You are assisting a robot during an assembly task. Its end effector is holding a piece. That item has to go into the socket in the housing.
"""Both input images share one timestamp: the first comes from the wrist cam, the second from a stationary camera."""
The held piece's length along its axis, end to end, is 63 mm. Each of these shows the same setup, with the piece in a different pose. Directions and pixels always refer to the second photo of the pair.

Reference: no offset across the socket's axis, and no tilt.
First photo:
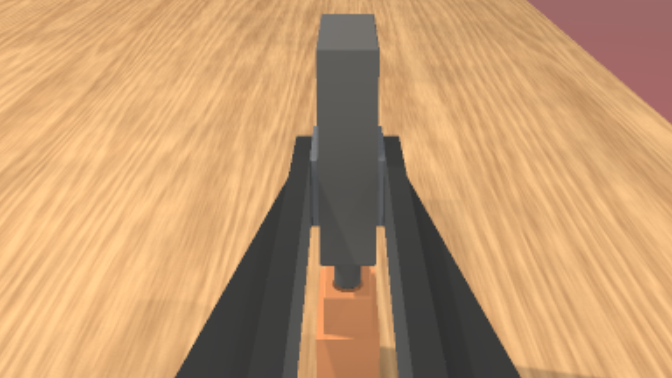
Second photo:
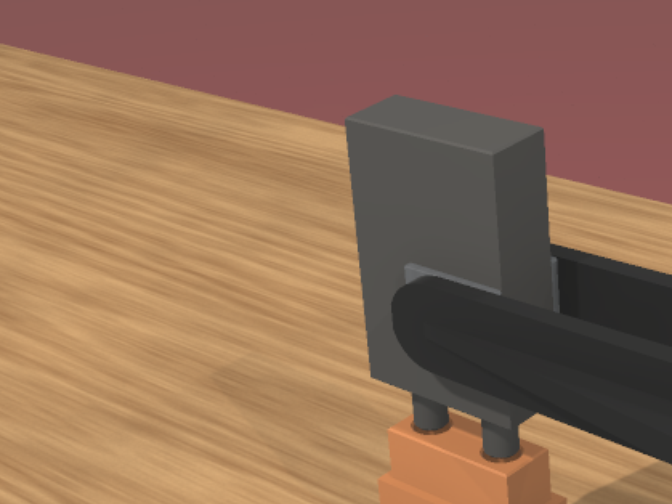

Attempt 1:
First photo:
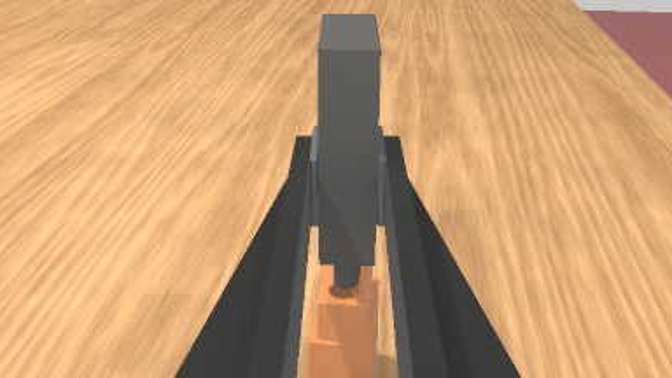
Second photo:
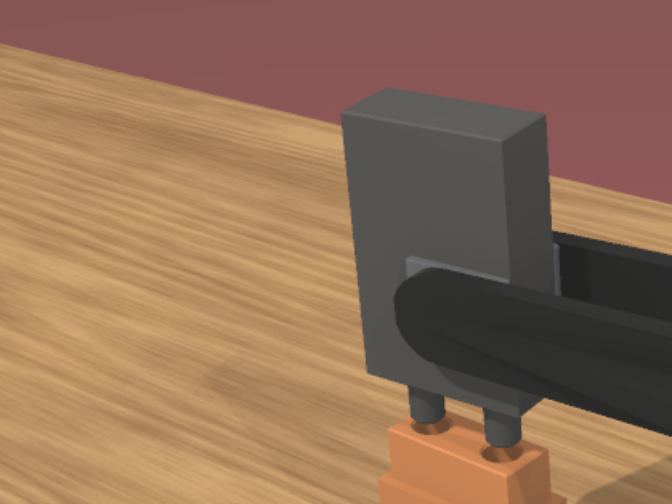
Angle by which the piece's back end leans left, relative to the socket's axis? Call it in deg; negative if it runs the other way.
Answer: 0
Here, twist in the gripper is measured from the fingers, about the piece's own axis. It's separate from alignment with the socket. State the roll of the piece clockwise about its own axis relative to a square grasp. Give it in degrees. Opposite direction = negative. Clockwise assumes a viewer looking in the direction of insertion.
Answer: 0
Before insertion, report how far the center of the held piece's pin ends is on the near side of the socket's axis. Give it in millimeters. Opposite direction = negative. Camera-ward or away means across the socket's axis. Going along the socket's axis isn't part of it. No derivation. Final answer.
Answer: +0.1

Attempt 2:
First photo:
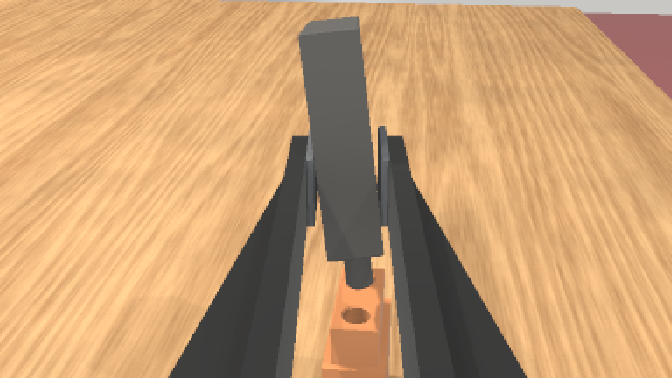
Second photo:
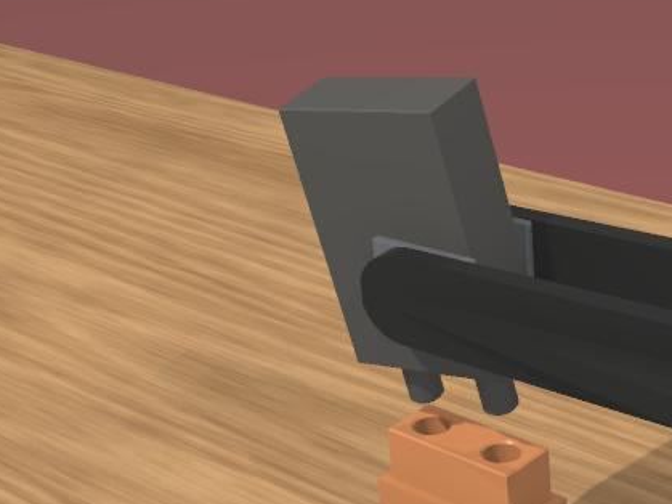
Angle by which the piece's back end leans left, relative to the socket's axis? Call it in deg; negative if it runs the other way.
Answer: +10
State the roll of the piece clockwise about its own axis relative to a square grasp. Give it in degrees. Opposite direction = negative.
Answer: 0
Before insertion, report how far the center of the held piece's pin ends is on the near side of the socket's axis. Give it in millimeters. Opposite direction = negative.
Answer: 0.0

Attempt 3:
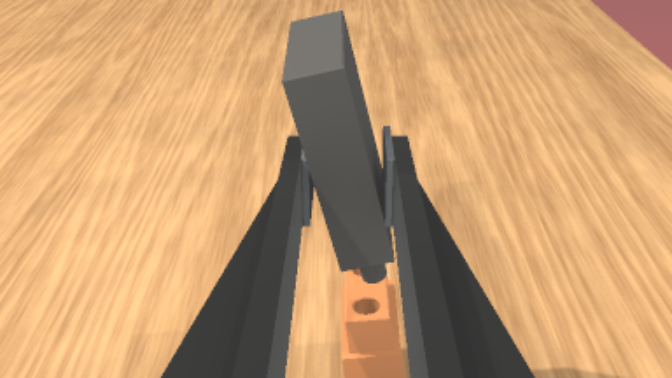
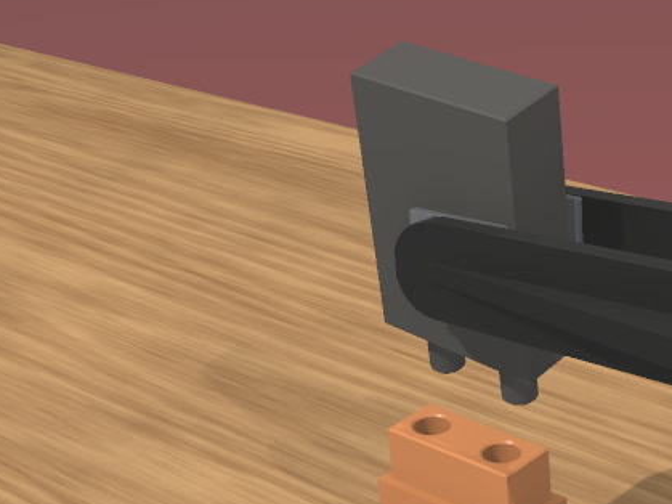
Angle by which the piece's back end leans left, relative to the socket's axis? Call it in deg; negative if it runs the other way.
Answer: +2
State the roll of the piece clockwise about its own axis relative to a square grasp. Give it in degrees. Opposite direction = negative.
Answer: -1
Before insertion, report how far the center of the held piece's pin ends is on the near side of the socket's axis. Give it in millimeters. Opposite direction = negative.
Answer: -0.6
